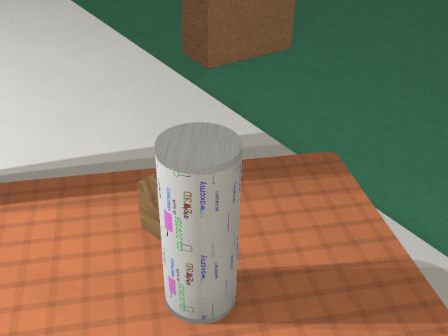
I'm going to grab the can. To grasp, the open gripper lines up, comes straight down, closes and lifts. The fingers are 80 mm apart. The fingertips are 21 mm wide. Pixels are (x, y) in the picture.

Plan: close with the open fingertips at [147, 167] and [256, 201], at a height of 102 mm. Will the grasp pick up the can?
Yes
